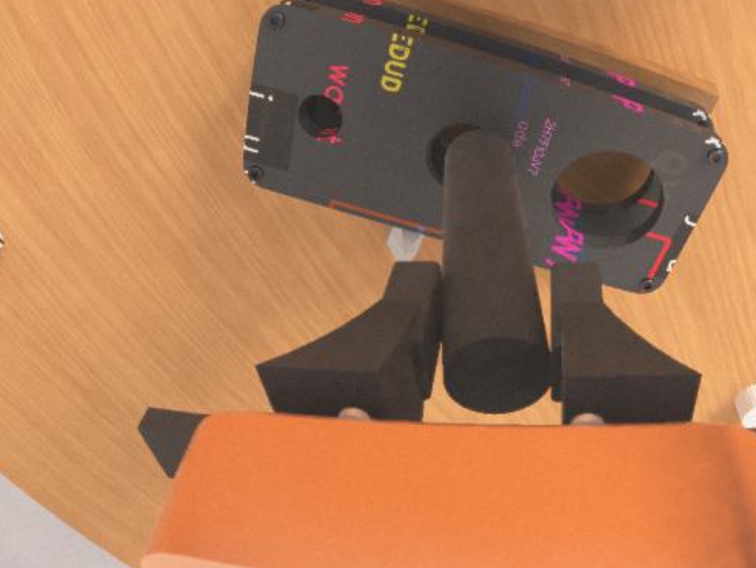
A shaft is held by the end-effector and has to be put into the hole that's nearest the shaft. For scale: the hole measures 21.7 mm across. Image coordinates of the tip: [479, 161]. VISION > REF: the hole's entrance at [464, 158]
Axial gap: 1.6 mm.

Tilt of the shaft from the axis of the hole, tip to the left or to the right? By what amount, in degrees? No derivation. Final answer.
7.5° left
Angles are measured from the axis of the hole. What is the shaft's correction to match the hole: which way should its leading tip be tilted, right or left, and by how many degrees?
Right, 7.5 degrees
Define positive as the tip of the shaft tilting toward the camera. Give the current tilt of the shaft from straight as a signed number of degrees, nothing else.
-2.7
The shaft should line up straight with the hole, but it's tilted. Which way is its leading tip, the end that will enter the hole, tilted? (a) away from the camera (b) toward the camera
a
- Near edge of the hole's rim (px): [472, 128]
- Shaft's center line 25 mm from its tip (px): [482, 201]
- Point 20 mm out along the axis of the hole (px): [455, 191]
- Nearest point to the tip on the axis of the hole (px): [463, 161]
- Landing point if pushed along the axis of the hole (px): [479, 158]
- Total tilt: 8.0°
